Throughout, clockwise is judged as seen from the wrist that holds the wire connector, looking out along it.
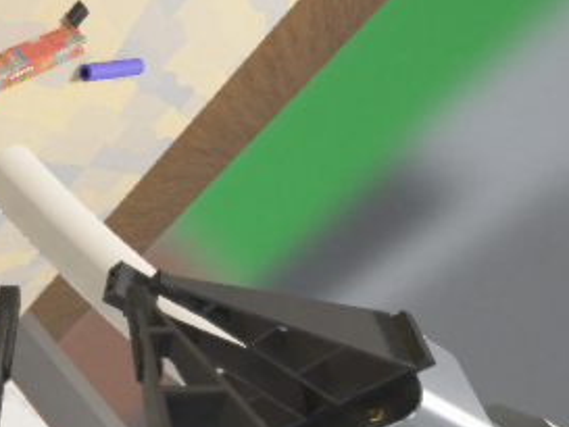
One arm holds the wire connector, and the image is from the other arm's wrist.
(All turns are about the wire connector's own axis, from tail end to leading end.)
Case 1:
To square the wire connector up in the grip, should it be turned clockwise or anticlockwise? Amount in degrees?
Clockwise, 11°
